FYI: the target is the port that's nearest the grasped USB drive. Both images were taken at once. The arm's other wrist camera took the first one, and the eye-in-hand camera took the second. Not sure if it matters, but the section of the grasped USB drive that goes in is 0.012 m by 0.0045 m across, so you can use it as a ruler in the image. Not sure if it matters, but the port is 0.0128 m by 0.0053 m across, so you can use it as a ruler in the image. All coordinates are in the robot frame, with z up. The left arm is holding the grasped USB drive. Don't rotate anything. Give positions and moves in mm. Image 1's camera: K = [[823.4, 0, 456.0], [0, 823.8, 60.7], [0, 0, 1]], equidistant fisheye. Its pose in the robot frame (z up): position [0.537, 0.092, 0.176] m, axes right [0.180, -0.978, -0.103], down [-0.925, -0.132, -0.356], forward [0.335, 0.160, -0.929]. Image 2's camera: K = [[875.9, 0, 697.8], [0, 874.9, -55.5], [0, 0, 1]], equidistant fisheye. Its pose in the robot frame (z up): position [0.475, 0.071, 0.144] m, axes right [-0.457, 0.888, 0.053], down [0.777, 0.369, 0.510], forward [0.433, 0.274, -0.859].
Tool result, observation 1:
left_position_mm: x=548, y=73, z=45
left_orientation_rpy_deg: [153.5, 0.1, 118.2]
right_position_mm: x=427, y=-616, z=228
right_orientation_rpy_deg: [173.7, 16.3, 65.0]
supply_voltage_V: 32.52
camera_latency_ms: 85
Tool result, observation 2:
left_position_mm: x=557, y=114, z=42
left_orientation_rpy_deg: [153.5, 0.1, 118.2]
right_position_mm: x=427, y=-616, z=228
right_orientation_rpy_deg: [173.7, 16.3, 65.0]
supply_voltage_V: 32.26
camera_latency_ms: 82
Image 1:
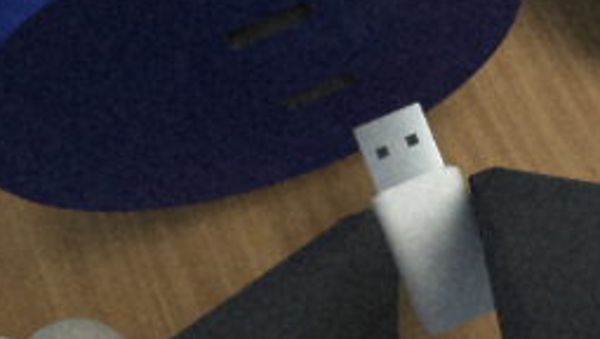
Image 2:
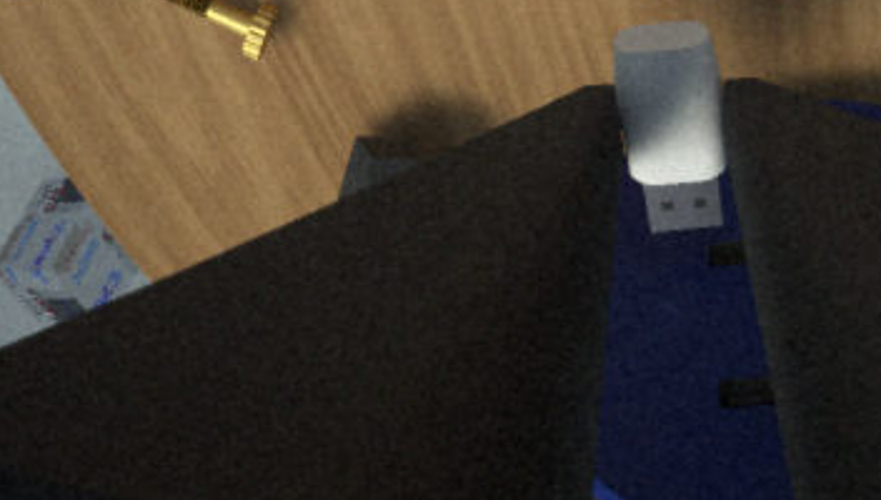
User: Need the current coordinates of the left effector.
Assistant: x=557, y=114, z=42
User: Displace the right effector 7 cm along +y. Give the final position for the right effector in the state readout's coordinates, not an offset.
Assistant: x=427, y=-546, z=228
